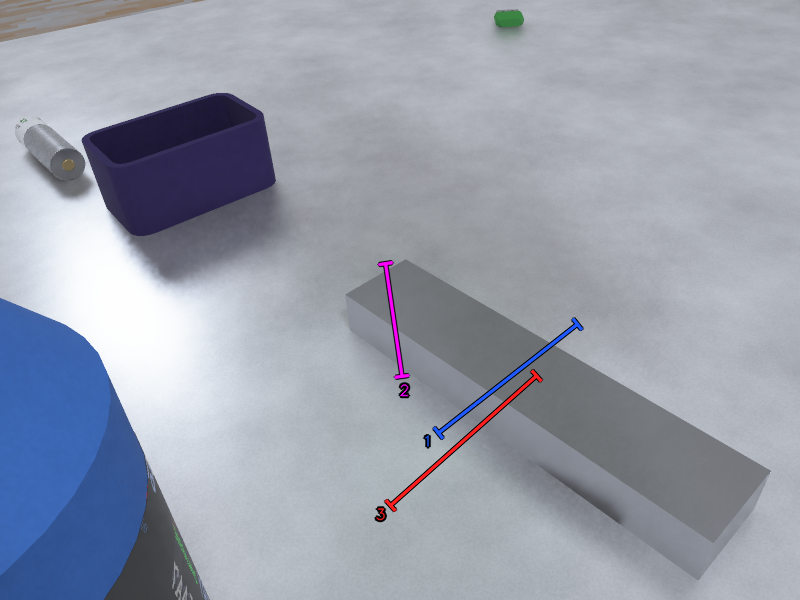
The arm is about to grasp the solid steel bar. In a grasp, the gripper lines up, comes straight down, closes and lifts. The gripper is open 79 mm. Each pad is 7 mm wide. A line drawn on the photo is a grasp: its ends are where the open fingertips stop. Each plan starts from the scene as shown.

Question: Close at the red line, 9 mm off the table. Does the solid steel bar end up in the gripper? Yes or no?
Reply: No

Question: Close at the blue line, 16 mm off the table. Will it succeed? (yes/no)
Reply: yes
